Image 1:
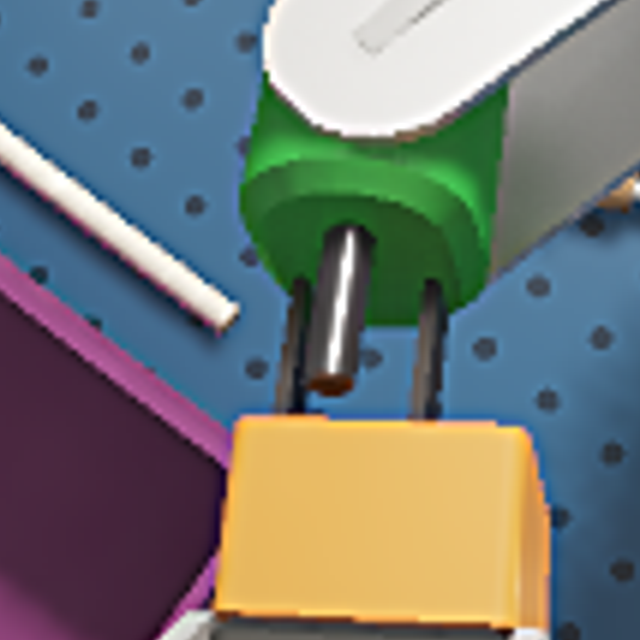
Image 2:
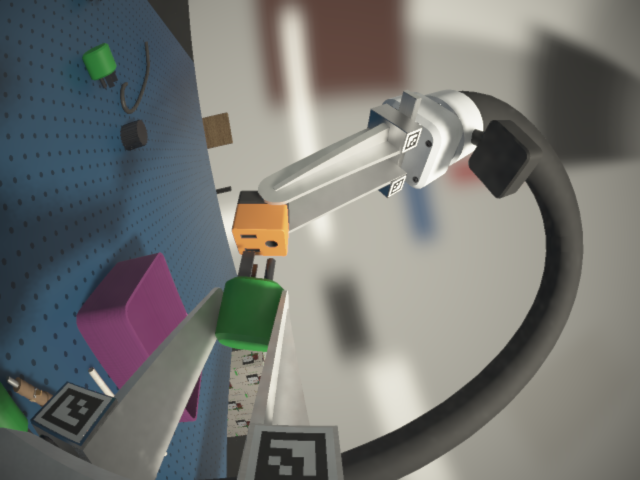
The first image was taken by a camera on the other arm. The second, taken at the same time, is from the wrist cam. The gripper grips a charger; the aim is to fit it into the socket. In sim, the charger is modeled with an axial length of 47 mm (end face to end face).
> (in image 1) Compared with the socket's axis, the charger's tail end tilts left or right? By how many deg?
Right, 1°
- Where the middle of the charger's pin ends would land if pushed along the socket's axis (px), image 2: (261, 250)
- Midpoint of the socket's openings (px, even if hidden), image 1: (402, 475)
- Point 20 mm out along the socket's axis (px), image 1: (424, 270)
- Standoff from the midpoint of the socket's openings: 5 mm
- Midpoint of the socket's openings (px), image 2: (260, 243)

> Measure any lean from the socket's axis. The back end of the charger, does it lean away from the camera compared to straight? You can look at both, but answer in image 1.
Yes

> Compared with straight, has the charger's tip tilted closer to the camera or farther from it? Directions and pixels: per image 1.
Closer to the camera.
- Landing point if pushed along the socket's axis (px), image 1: (335, 473)
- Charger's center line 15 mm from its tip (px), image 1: (361, 270)
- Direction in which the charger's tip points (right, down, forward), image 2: [0.05, -0.82, 0.57]
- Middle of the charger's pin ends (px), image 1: (341, 416)

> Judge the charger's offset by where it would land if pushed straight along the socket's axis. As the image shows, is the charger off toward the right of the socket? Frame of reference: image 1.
No

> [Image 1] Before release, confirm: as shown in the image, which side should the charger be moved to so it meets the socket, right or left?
Right
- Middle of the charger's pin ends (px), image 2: (260, 258)
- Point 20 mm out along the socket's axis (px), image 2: (256, 278)
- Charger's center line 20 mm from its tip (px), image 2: (254, 293)

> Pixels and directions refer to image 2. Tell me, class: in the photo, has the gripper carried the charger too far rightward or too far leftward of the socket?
It has carried it too far rightward.

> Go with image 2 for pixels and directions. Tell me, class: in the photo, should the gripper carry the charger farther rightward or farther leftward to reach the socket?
It should carry it farther leftward.
